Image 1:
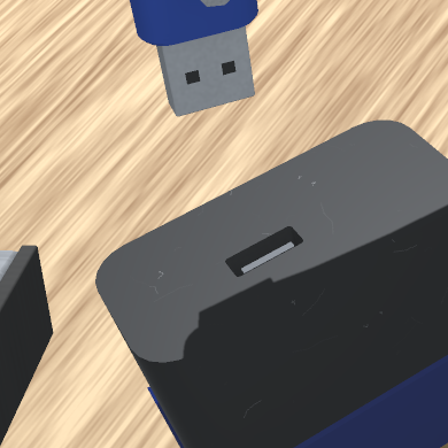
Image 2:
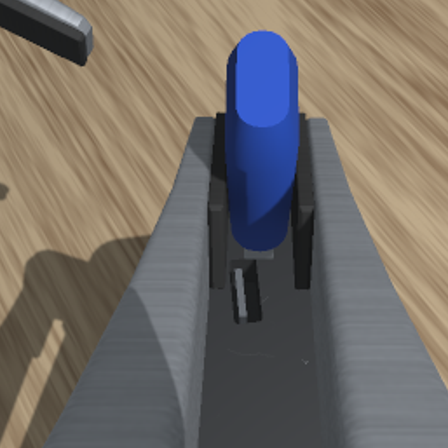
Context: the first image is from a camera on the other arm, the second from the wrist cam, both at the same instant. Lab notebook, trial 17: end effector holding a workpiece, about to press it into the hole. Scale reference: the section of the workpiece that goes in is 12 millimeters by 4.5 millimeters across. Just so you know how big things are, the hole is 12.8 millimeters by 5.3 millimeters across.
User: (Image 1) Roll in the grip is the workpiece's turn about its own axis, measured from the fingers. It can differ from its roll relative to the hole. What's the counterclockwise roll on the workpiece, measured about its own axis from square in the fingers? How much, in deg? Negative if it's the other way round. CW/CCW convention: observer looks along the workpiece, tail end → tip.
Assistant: 0.0

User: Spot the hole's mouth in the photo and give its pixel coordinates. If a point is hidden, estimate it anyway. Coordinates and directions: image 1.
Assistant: (264,250)

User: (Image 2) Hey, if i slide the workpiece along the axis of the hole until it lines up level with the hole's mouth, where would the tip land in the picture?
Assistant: (257,292)

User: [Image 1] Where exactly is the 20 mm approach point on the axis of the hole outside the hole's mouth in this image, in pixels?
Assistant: (231,157)

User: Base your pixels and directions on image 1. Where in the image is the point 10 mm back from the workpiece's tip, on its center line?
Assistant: (201,37)

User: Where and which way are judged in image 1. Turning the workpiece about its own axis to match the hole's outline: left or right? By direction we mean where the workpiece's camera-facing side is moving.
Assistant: right

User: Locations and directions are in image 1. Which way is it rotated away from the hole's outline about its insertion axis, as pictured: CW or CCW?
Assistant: CW

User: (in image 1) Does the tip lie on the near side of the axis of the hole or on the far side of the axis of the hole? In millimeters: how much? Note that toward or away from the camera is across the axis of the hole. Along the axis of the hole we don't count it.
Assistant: far side, 2 mm

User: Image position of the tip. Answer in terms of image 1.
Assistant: (212,99)

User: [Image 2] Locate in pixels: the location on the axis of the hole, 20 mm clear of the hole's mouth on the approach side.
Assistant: (245,245)

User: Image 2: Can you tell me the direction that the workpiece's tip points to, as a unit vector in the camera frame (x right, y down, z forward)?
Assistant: [-0.02, 0.42, 0.91]

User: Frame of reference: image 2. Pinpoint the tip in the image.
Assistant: (258,222)

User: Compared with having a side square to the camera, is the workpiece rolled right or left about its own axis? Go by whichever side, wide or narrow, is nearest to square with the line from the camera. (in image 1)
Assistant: right

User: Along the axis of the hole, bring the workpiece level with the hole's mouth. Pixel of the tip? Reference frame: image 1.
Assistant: (261,242)

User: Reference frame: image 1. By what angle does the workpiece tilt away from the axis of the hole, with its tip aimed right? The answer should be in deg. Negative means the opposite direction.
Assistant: -7.9

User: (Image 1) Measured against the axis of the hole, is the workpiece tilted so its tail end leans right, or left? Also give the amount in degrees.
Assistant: right, 7.9 degrees

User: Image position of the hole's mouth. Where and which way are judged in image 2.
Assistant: (245,290)

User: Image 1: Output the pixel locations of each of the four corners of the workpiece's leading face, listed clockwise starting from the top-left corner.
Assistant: (168,103), (245,82), (256,96), (176,118)
